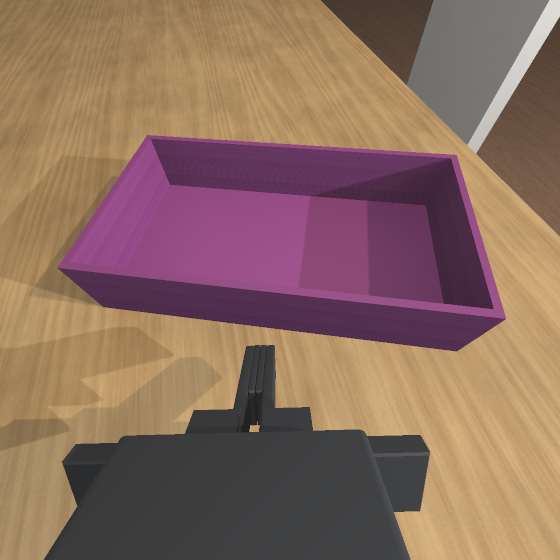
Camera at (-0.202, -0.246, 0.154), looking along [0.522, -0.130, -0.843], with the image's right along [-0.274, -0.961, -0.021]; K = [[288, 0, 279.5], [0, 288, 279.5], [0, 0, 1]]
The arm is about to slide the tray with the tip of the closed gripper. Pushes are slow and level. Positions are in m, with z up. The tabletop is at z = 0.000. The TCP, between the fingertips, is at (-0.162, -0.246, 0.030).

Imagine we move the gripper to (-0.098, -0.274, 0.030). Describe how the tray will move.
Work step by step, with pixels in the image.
The push goes from (261, 358) to (280, 237).
In the image, it goes mostly up.
The center of mass is at (282, 237). Projected to the push's height, it's at (282, 219).
The push's line passes through the center of mass.
Pushing up, through the center of mass, slides it with almost no turn.
Answer: It slides along with almost no turn.

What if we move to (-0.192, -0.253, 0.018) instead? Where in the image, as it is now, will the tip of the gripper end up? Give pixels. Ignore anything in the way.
(295, 429)

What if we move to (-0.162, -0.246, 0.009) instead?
(264, 372)

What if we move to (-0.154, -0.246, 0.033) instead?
(256, 338)
